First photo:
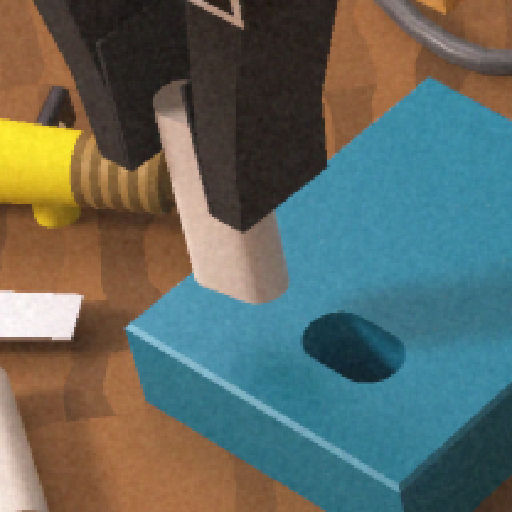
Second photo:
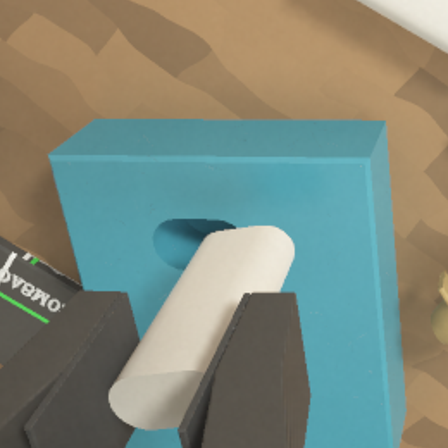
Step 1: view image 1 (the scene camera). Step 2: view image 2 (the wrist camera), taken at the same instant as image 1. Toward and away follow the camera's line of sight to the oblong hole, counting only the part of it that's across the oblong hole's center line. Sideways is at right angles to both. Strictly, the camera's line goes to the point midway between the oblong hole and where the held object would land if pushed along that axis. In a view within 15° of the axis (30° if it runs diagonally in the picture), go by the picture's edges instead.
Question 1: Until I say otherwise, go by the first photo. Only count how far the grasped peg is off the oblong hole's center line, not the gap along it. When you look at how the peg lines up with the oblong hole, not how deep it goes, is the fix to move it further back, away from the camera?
No
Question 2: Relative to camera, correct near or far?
Near
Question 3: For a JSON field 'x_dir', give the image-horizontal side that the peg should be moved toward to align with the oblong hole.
right
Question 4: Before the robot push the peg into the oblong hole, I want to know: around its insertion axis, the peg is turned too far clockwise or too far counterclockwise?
Too far counterclockwise
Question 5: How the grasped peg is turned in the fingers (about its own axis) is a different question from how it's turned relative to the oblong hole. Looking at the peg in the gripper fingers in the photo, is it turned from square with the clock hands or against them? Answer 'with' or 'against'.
against
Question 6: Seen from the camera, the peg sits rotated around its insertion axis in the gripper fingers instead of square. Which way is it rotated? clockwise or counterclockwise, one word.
counterclockwise
